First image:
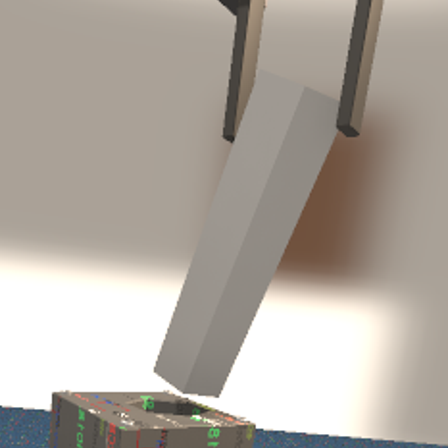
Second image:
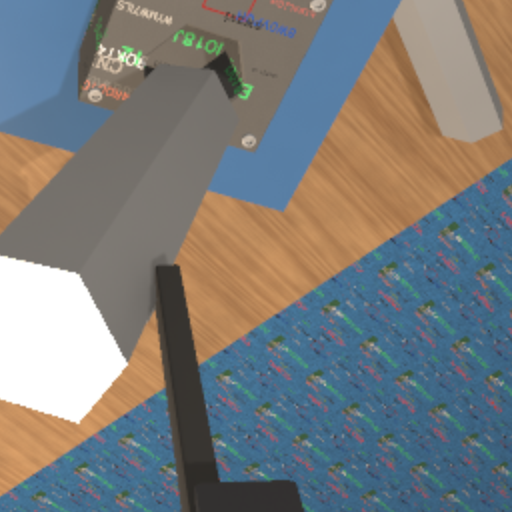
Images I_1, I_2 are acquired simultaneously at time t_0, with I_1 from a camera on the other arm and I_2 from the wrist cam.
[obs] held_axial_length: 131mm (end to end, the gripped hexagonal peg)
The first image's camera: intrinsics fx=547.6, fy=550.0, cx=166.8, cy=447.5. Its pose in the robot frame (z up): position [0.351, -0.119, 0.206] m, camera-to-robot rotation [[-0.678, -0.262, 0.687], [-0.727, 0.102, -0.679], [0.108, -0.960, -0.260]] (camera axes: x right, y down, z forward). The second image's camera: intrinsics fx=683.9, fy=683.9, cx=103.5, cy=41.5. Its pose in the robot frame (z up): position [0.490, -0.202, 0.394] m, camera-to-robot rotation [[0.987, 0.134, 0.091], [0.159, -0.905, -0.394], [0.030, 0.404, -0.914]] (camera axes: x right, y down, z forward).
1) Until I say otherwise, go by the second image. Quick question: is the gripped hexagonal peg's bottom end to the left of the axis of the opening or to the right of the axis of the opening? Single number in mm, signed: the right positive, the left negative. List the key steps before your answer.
Leading end at [184, 111], opening at [194, 75]
Gap along the axis ≈ 16.6 mm
Pushed straight in, it lands at [178, 91]
Its miss has a component of 19.8 px to the left
Scale that way ≈ 2.53 px/mm
Offset = 19.8 / 2.53 = 7.8 mm
So: -7.8
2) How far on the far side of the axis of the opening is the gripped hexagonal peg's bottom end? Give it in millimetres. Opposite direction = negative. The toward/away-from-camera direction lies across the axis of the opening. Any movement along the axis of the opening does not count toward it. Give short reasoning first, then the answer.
The second image: leading end at [184, 111], opening at [194, 75]
The first image: leading end at [189, 376], opening at [168, 406]
Let g be the gap along the axis, d the offset away from the second image's camera, and s the offset to the right in the second image
s ≈ -7.8 mm
In the second image it looks 11.8 mm out along the axis: 0.47 g + 0.88 d + 0.03 s = 11.8
In the first image it looks 16.6 mm out along the axis: 0.98 g + 0.18 d + 0.06 s = 16.6
Solving: g = 16.5 mm, d = 4.8 mm
So: 4.8
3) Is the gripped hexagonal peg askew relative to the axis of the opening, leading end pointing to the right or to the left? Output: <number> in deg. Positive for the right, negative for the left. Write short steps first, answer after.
Leading end at [184, 111]
50 mm back along its center line: [146, 168]
If it were straight, that would be at [206, 191]
The difference has a component of 51.0 px to the left
At about 3.21 px/mm, that's 51.0 / 3.21 = 15.9 mm
Its back end leans asin(15.9 / 50) = 19° that way, so its leading end points to the right
So: 19
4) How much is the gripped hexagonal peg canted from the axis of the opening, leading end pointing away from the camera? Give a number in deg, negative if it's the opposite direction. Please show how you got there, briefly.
Leading end at [184, 111]
50 mm back along its center line: [146, 168]
If it were straight, that would be at [206, 191]
The difference has a component of 30.9 px nearer to the camera
At about 2.67 px/mm, that's 30.9 / 2.67 = 11.6 mm
Its back end leans asin(11.6 / 50) = 13° that way, so its leading end points further from the camera
So: 13
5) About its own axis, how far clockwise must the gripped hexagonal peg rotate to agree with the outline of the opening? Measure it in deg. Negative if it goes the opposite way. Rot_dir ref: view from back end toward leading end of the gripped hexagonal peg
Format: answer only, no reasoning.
20
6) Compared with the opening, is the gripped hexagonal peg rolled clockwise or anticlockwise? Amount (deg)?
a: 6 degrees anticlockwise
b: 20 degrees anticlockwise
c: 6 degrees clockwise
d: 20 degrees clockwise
b
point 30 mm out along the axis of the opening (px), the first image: [174, 348]
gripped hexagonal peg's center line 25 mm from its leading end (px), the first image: [206, 333]
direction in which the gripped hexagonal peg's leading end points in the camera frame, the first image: [-0.32, 0.77, 0.55]
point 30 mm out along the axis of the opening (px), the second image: [207, 113]
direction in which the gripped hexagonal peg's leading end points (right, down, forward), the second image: [0.35, -0.26, 0.90]
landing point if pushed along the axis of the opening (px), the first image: [185, 407]
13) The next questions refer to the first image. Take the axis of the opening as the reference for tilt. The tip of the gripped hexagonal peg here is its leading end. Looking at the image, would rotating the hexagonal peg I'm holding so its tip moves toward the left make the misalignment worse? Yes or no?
Yes
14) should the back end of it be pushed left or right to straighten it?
left
